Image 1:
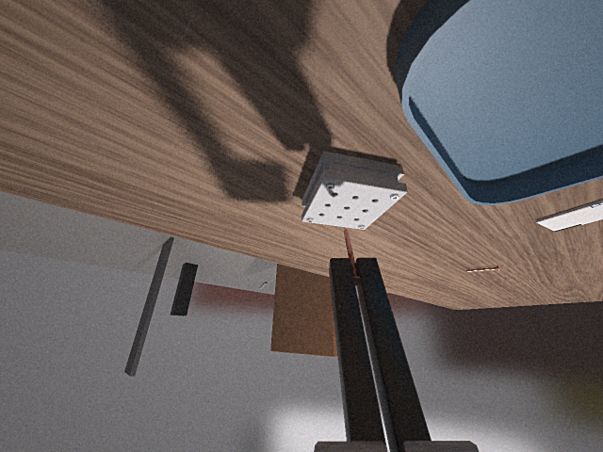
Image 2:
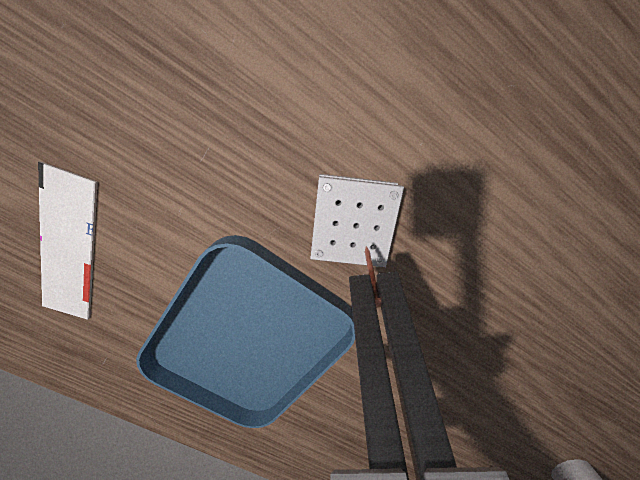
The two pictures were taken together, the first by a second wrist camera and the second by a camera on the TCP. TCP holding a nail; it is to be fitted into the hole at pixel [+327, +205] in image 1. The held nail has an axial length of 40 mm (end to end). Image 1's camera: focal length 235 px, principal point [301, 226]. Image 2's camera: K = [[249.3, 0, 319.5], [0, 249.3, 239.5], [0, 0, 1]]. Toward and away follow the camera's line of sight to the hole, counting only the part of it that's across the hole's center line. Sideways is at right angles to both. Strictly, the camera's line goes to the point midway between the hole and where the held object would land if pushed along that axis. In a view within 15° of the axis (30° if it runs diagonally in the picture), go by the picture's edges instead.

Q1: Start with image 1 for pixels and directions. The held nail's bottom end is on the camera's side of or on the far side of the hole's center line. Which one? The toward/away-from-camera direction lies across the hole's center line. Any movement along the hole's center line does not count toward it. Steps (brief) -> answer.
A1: Image 1: tip at [345, 227], hole at [327, 205]
Image 2: tip at [366, 246], hole at [377, 228]
Let g be the gap along the axis, d the offset away from image 1's camera, and s the offset to the right in image 1
s ≈ 10.7 mm
In image 1 it looks 13.9 mm out along the axis: 0.86 g + 0.51 d - 0.02 s = 13.9
In image 2 it looks 5.8 mm out along the axis: 0.37 g - 0.88 d - 0.29 s = 5.8
Solving: g = 17.9 mm, d = -2.6 mm
Final answer: camera's side
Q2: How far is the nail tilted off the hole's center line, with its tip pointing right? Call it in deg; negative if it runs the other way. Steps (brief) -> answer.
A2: Tip at [345, 227]
30 mm back along its center line: [352, 265]
If it were straight, that would be at [348, 275]
The difference has a component of 4.4 px right
At about 1.85 px/mm, that's 4.4 / 1.85 = 2.4 mm
Its back end leans asin(2.4 / 30) = 5° that way, so its tip points left
Final answer: -5
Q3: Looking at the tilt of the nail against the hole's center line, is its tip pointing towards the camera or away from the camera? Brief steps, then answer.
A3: If it were straight, the nail would be seen about 65° from end-on
It's seen about 44° from end-on
Its back end leans 65 - 44 = 21° towards the camera, so its tip points away from the camera
Final answer: away
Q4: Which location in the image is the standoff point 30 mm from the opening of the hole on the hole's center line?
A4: [328, 247]
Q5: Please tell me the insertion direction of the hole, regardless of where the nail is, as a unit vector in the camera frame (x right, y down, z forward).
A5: [0.03, -0.90, 0.44]
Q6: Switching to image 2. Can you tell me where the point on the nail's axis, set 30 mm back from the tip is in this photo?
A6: [374, 287]
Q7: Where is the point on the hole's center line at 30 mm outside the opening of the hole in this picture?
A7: [387, 245]
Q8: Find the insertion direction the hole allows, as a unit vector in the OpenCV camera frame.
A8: [0.02, -0.36, 0.93]
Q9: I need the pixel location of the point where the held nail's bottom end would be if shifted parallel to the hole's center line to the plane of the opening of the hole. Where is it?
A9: [362, 235]
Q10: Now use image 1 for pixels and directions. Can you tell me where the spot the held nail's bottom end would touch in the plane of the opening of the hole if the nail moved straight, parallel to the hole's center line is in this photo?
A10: [343, 202]
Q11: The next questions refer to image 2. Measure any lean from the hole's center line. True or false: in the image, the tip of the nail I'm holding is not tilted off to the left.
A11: True
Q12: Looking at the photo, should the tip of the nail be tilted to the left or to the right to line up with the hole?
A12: To the left.
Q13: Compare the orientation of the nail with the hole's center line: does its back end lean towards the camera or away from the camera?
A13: away
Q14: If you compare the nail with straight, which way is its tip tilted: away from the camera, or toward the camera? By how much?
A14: Toward the camera, 20 degrees
